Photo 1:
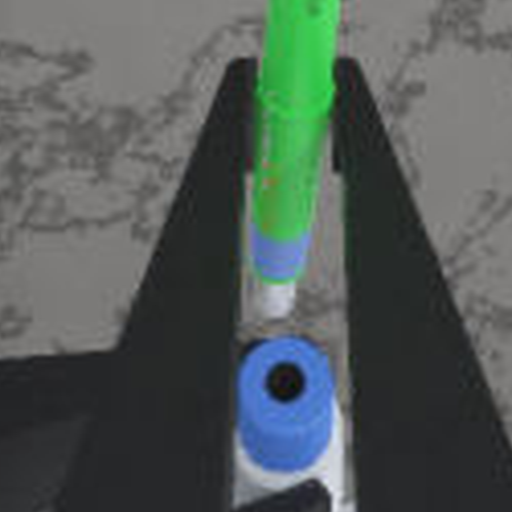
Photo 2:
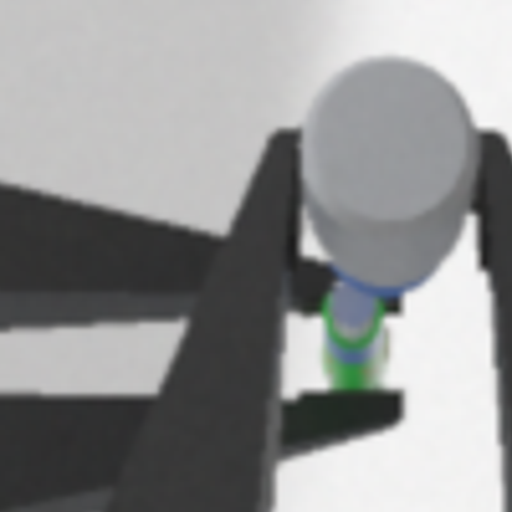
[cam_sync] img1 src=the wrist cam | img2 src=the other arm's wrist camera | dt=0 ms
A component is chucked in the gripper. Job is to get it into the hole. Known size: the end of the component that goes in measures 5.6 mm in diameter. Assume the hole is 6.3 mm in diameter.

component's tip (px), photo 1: (273, 299)
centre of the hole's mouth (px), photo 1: (285, 382)
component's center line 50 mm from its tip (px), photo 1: (302, 13)
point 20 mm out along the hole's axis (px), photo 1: (285, 286)
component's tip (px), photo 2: (352, 302)
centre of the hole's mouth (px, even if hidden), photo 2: (387, 226)
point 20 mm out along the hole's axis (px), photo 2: (385, 281)
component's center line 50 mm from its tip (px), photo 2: (356, 370)
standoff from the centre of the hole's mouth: 22.5 mm
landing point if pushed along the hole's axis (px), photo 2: (351, 242)
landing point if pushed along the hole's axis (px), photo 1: (275, 410)
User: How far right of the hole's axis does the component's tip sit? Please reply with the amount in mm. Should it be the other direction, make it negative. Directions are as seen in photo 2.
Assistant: -4.0
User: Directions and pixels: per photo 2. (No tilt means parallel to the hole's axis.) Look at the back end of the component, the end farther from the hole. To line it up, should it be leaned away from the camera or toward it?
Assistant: Toward it
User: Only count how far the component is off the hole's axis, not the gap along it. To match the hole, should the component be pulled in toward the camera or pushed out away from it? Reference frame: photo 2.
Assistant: Pushed out
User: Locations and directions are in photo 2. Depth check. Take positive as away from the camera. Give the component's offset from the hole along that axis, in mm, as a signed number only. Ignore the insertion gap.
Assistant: -1.6
